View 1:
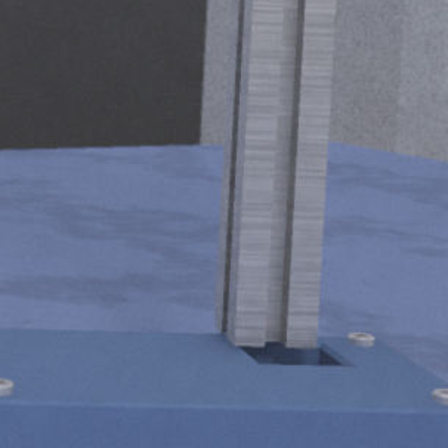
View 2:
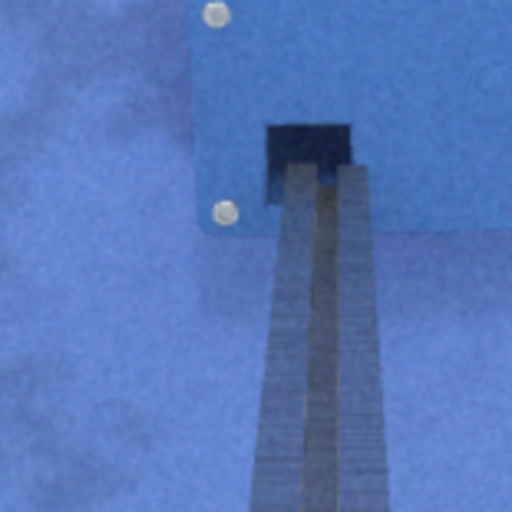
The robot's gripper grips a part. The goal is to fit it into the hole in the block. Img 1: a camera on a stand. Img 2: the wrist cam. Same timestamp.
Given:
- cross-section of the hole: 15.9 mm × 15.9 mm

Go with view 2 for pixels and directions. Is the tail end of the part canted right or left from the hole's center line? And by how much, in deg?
0°
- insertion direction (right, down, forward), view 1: [-0.04, 1.00, 0.05]
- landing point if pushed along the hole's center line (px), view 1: (263, 343)
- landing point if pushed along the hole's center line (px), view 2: (326, 199)
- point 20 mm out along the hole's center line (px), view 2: (306, 209)
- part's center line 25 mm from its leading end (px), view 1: (271, 203)
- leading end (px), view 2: (326, 201)
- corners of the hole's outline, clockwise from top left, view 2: (265, 127), (350, 126), (352, 205), (268, 207)
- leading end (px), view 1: (264, 337)
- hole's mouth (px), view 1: (292, 352)
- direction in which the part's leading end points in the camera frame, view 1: [-0.04, 1.00, 0.05]
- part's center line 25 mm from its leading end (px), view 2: (325, 259)
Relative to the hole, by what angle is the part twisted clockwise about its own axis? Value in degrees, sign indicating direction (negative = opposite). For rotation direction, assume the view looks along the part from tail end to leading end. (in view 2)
+2
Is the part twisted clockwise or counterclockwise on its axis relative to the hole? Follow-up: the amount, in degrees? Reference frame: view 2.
2° clockwise
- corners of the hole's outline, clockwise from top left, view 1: (236, 341), (319, 343), (350, 365), (262, 363)
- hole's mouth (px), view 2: (309, 167)
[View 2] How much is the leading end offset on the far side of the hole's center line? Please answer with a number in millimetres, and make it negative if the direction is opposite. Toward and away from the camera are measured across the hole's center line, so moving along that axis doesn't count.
+6
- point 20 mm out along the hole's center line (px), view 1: (298, 243)
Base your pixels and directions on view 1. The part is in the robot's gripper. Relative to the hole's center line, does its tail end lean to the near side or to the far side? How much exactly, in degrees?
0°
